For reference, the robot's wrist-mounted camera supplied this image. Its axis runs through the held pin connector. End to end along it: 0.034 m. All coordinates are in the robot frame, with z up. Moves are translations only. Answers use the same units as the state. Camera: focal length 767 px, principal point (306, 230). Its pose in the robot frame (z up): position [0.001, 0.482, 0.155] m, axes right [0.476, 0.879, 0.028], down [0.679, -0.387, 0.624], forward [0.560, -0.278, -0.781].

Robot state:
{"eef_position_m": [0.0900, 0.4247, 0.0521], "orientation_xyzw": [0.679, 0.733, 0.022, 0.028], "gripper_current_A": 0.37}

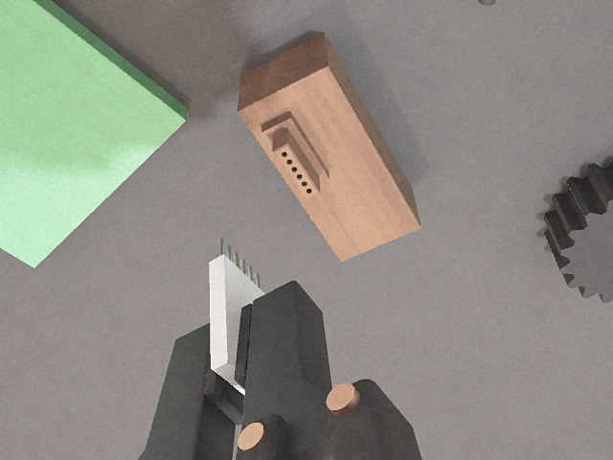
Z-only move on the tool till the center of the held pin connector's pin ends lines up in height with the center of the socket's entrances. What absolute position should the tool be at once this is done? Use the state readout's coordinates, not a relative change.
[0.0900, 0.4247, 0.0152]
